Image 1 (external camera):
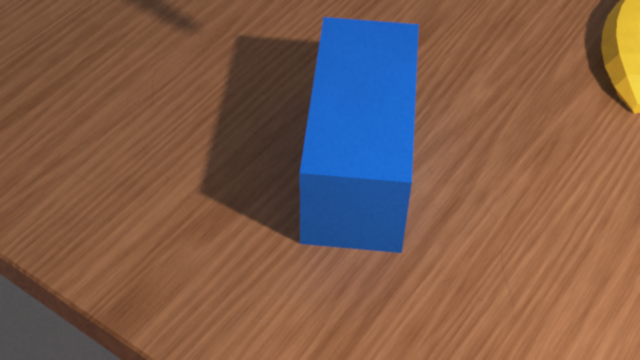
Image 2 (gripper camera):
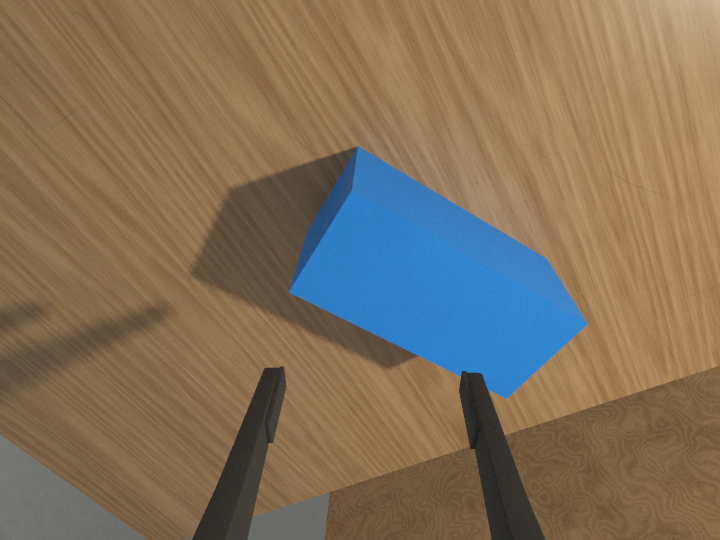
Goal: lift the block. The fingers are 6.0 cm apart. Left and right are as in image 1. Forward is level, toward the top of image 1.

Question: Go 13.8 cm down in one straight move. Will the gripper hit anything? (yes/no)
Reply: yes
